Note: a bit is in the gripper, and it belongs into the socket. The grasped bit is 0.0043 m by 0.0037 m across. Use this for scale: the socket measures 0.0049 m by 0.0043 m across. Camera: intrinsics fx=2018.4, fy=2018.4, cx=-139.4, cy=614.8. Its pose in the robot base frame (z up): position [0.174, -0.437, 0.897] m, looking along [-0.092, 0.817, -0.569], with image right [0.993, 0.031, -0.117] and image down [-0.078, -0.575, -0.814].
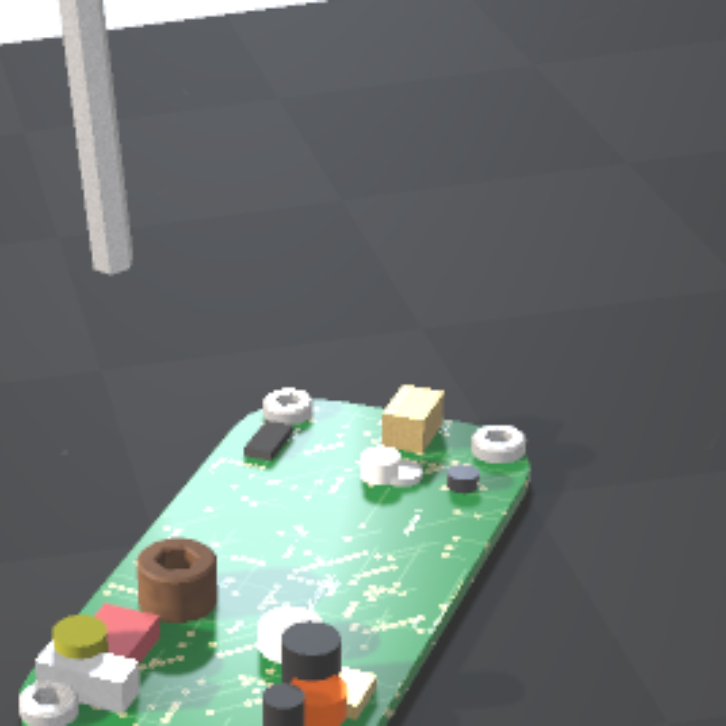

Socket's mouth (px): x=176, y=557
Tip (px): x=113, y=264
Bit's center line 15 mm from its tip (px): x=97, y=134
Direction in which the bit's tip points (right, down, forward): [0.19, 0.74, 0.65]
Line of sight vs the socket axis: 56°
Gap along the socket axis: 44.3 mm
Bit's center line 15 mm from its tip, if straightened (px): x=106, y=126
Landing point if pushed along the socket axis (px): x=131, y=615

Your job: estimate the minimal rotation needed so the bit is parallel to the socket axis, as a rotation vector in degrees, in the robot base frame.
[-6, 4, 0]

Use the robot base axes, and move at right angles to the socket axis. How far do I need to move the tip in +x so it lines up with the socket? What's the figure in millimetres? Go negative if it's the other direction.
6.3

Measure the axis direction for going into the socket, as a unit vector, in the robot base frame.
[0.00, 0.00, -1.00]

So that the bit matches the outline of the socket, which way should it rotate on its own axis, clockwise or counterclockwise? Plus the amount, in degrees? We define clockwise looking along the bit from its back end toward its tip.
Unclear from this view: somewhere between 42° clockwise and 12° clockwise. I'd look again from closer, or from another side.

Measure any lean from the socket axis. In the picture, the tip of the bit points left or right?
right

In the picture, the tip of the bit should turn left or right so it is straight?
left

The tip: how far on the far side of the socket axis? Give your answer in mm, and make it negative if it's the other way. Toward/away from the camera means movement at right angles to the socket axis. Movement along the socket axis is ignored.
-11.5

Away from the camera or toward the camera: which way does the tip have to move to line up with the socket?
Away

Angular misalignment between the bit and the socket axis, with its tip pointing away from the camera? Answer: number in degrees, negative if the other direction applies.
6

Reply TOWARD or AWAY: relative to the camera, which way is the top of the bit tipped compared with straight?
TOWARD
